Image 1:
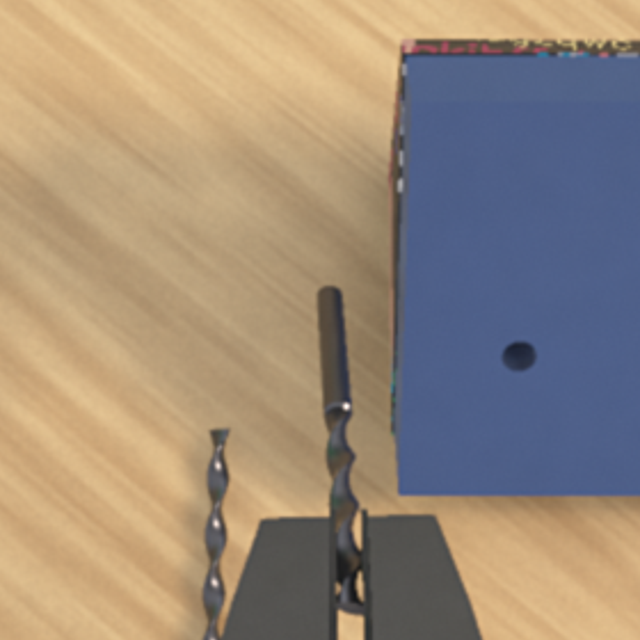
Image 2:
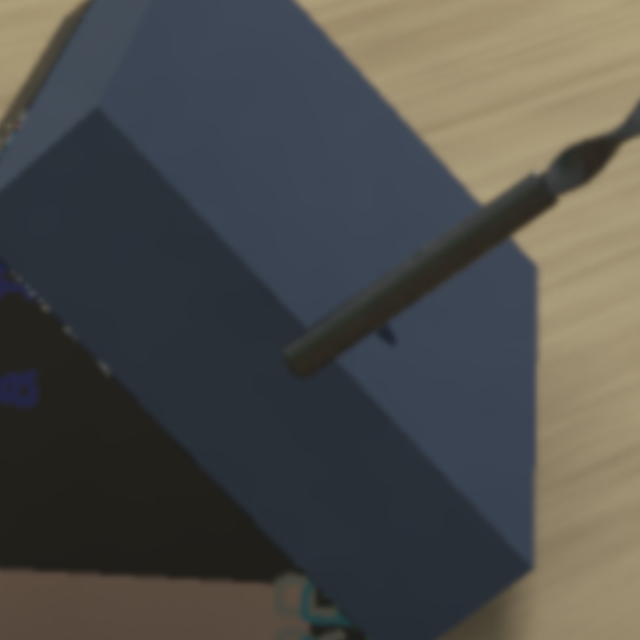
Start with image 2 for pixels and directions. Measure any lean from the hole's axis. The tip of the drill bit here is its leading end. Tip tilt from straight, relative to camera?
3° toward the camera.
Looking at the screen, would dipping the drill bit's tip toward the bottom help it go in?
Yes
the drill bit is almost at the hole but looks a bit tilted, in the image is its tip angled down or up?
its tip is angled up.
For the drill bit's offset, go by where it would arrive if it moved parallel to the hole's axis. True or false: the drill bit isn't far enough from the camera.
True
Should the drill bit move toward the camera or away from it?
away
